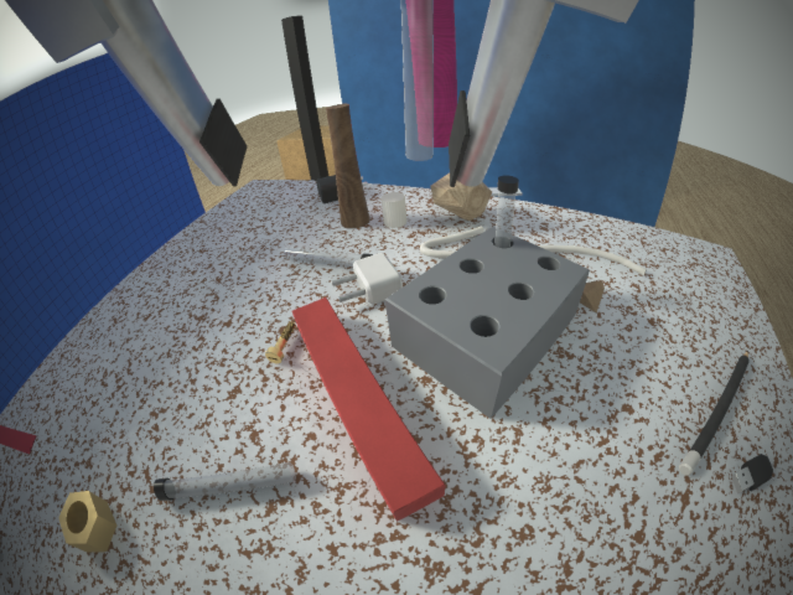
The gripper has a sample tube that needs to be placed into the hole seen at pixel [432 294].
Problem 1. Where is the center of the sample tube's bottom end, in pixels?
(419, 156)
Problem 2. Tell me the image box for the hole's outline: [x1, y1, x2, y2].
[419, 286, 445, 303]
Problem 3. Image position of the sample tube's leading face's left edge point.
(407, 156)
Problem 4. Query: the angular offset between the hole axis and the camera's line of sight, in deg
48.7
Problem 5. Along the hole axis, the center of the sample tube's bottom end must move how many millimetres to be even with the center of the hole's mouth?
80 mm
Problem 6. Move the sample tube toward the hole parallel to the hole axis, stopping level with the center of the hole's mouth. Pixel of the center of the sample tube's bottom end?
(426, 312)
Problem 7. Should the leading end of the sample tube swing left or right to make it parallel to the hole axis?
Right
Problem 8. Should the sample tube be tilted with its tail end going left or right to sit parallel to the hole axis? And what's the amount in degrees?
2.7 degrees left
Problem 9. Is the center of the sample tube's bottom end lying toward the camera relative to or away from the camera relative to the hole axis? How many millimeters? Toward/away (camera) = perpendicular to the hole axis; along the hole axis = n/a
13 mm toward
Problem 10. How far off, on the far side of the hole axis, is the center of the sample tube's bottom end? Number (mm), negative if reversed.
-13
